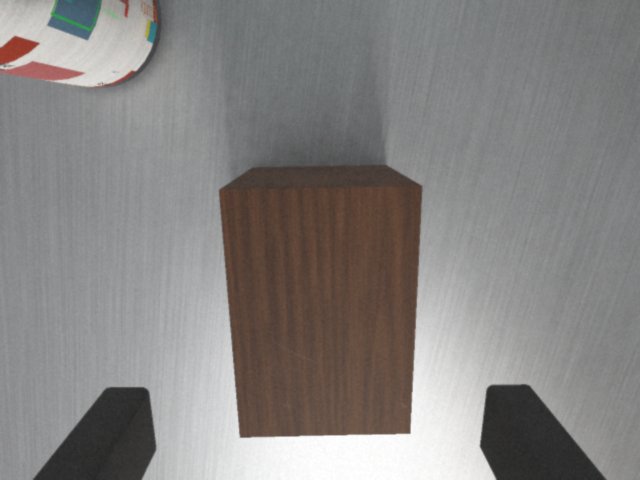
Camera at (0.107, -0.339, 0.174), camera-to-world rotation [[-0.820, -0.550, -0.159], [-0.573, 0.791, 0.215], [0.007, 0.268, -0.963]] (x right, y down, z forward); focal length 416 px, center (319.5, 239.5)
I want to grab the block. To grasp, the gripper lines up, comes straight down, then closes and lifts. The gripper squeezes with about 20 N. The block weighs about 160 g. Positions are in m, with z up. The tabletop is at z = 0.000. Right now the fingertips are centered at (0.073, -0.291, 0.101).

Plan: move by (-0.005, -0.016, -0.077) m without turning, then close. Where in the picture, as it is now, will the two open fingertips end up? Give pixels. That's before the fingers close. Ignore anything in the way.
(263, 257) and (442, 256)

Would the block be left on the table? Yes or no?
Yes
